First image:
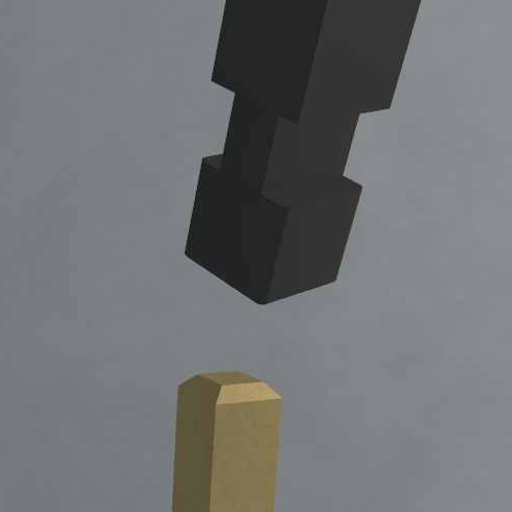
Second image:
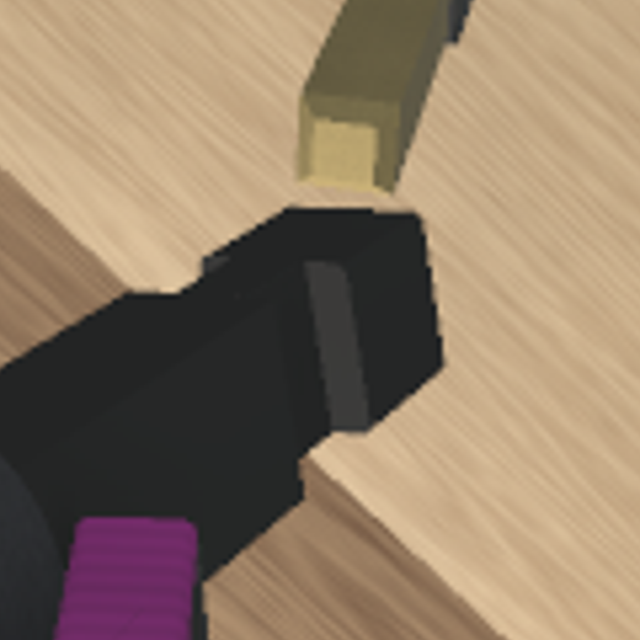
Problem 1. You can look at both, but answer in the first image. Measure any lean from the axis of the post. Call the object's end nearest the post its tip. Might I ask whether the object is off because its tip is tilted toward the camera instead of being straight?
No
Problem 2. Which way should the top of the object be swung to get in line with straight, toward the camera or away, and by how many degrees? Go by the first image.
Away from the camera, 19.6°
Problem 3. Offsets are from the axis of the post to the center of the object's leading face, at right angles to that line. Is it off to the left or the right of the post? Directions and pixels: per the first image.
right
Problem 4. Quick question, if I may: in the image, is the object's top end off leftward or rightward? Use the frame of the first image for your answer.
It is off 8.3° rightward.
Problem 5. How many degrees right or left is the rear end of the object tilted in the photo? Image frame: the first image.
8.3° right.
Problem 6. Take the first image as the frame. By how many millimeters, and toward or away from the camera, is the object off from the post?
8.0 mm away from the camera.
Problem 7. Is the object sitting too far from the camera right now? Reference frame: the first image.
Yes
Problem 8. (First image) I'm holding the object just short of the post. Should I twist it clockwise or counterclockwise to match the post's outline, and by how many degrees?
Clockwise, 15.2 degrees.
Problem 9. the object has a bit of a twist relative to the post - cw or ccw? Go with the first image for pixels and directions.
ccw
